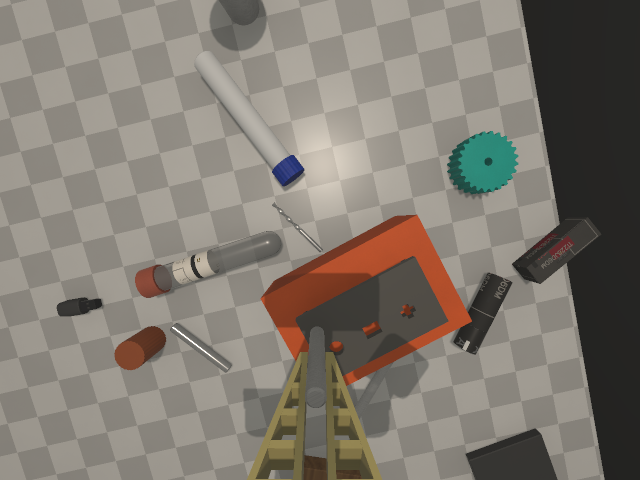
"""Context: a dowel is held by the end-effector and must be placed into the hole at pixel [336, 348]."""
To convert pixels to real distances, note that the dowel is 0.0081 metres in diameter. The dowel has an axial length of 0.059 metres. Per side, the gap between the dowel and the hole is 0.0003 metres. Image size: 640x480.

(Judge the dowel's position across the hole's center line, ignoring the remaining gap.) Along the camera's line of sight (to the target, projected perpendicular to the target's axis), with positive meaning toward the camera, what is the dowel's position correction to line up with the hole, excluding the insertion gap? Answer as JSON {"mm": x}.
{"mm": -11.1}

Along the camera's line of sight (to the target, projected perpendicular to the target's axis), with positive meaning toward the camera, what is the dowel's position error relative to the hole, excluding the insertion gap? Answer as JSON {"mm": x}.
{"mm": 11.1}

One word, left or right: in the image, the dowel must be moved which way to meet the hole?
right
